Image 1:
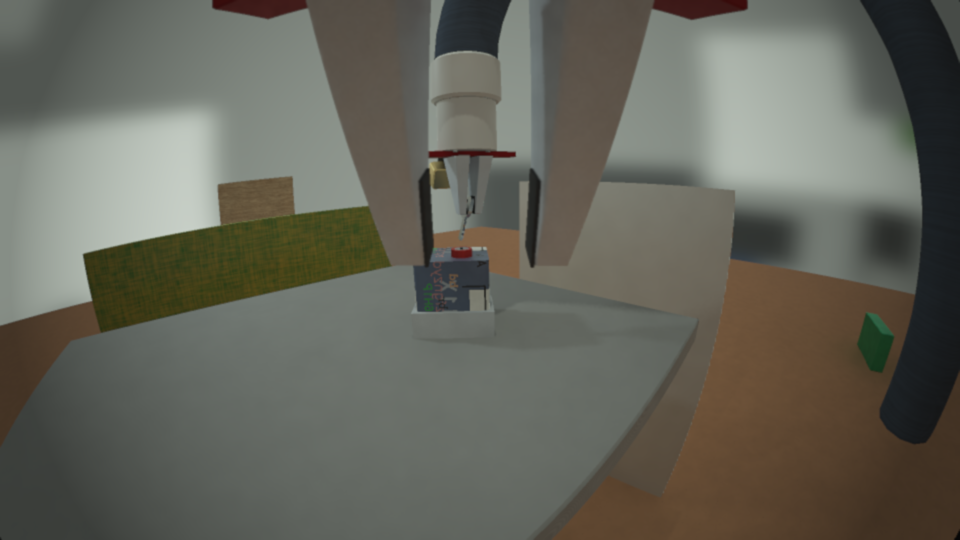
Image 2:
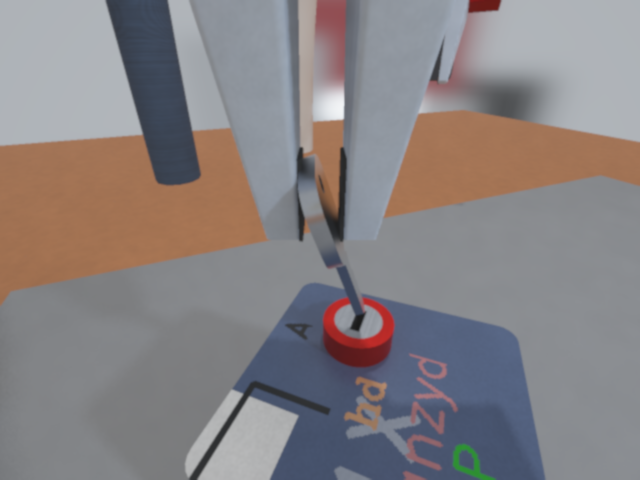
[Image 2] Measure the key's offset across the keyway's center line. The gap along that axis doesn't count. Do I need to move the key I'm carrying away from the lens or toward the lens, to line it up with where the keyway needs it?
I need to move it away from the lens.

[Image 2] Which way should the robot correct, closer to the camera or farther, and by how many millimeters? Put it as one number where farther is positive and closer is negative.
+3 mm

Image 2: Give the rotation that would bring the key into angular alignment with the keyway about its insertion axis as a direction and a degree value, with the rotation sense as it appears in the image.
clockwise 21 deg

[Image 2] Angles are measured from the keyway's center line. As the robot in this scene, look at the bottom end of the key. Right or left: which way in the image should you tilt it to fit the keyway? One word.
left

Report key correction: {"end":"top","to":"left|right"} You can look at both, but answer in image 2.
{"end":"top","to":"right"}

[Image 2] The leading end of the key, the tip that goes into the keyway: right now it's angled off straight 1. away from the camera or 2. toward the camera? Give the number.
1

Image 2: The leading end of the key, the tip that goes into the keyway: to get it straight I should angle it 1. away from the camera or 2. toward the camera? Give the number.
2
